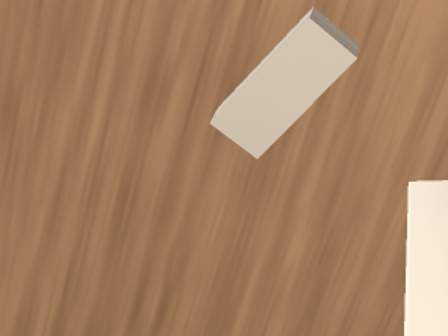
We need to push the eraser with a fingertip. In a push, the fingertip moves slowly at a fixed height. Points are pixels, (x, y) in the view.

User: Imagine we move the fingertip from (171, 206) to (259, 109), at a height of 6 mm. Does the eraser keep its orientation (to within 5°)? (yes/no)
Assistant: yes
